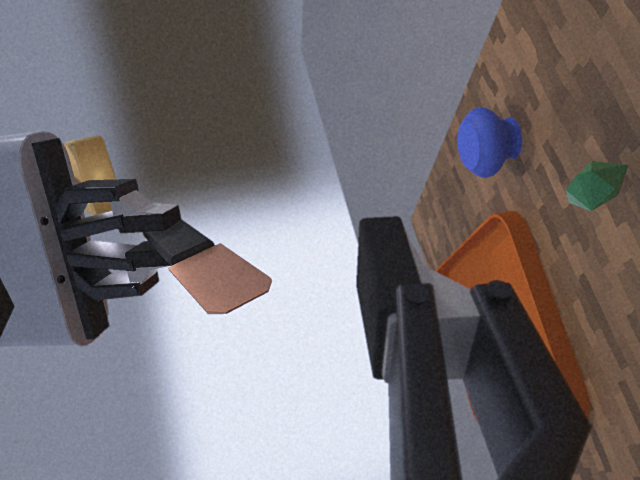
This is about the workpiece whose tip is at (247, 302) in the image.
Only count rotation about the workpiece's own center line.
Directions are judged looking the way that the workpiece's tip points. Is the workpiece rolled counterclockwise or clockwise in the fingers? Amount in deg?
Clockwise, 11°
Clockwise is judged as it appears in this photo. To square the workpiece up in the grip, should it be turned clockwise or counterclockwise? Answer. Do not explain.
Clockwise
